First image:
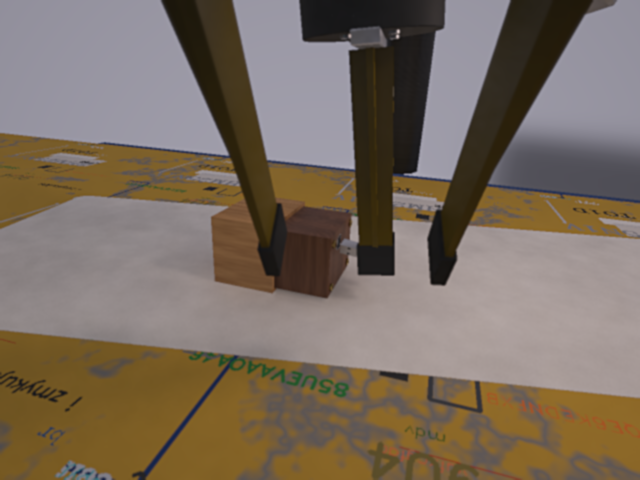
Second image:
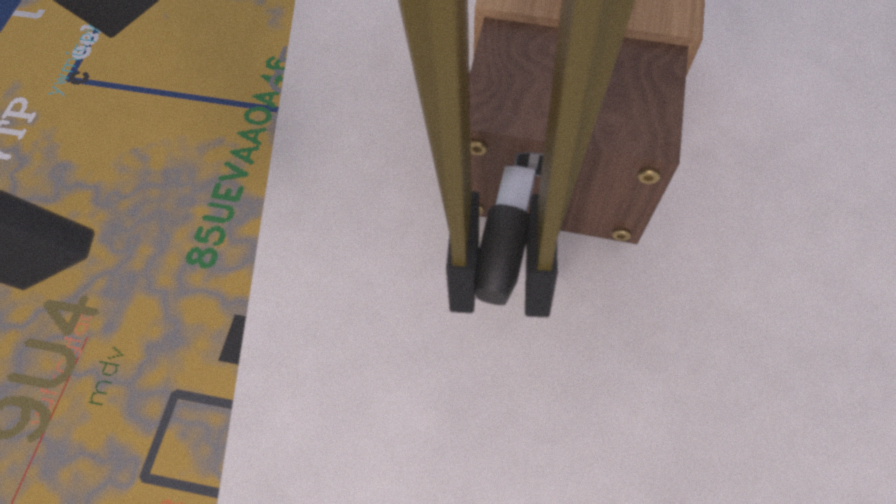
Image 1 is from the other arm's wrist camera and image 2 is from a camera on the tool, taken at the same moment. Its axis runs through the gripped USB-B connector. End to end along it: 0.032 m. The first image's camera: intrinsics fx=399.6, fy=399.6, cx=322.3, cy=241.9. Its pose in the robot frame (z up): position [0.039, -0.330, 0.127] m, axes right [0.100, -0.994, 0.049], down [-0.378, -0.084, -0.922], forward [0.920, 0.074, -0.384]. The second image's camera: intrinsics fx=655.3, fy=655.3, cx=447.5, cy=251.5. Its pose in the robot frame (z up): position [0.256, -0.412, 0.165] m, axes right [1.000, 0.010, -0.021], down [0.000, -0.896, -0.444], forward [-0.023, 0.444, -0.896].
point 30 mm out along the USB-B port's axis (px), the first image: (385, 250)
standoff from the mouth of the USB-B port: 3 mm
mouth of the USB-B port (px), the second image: (533, 163)
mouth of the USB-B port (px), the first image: (338, 242)
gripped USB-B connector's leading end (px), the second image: (519, 173)
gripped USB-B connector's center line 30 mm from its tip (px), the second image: (493, 287)

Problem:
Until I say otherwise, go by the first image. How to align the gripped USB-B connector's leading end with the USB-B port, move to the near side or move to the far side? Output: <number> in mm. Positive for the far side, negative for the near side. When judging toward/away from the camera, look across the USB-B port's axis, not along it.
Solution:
+2

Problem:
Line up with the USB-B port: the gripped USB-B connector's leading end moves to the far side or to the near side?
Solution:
far side

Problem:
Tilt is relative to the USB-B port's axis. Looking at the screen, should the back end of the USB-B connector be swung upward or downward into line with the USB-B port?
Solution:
upward

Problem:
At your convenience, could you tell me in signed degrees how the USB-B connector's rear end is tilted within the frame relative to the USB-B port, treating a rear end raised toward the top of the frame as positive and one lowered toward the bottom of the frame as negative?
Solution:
-6°
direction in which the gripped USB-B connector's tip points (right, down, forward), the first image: [-0.93, -0.26, 0.25]
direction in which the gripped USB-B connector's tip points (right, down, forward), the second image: [0.24, -0.91, 0.34]
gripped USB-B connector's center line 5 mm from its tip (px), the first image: (349, 248)
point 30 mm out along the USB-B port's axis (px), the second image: (512, 272)
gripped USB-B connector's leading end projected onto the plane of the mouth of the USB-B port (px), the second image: (521, 164)
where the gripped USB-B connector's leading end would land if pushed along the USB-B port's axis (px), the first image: (337, 245)
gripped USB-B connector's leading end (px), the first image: (341, 246)

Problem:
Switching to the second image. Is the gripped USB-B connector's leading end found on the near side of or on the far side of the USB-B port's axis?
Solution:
far side

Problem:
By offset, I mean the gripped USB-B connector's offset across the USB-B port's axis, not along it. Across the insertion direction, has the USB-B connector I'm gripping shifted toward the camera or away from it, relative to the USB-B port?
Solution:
It has shifted away from the camera.
